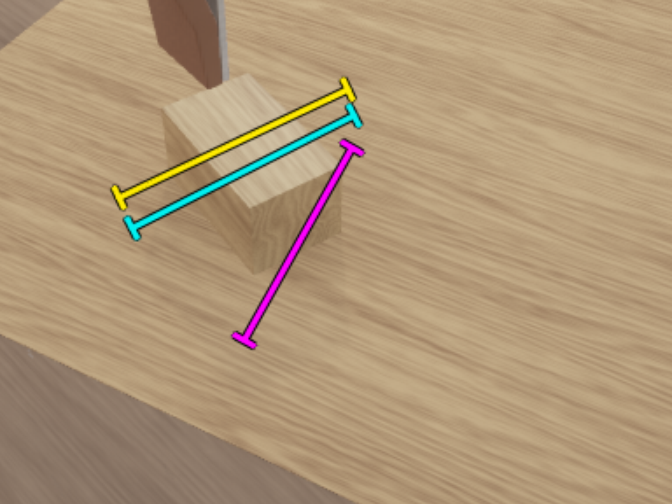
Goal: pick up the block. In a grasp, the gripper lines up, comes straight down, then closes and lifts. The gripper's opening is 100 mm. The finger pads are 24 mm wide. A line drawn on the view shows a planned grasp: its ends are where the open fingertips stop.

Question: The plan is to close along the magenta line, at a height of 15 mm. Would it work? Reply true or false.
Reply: false
